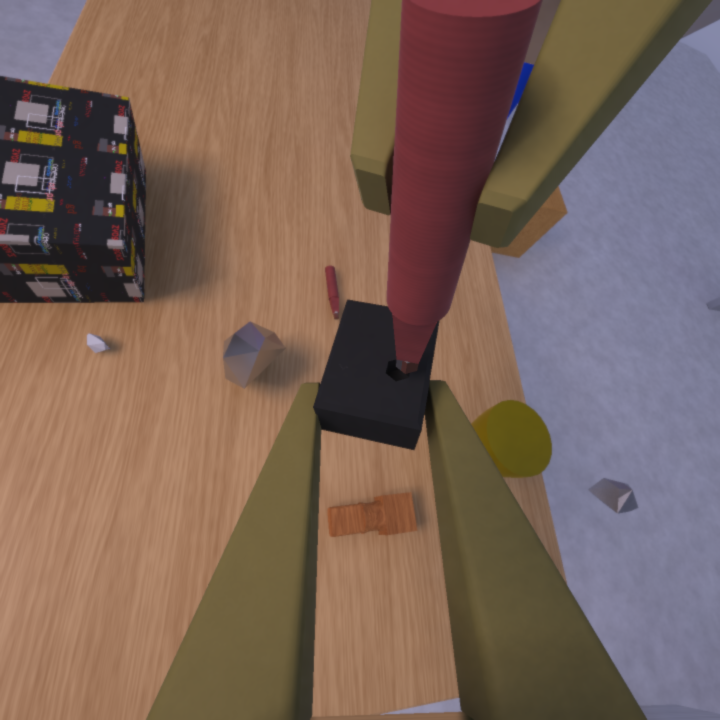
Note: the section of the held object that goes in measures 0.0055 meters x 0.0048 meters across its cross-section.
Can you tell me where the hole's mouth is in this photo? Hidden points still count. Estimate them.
[398, 369]
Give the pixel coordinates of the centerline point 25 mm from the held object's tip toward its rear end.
[419, 292]
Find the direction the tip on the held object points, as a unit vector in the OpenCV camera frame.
[0.03, 0.48, 0.87]
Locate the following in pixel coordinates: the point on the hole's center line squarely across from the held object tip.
[399, 361]
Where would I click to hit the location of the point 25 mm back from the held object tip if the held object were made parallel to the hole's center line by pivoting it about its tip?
[419, 292]
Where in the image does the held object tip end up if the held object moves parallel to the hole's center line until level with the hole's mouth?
[406, 371]
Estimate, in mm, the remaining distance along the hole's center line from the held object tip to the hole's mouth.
3.8 mm
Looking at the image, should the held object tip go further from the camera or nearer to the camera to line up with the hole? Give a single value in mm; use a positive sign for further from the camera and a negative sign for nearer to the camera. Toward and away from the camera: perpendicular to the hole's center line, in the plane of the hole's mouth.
0.2
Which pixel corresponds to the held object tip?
[407, 363]
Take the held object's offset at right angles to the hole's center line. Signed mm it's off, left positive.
-1.8 mm
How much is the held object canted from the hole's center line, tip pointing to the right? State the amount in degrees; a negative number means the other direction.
0
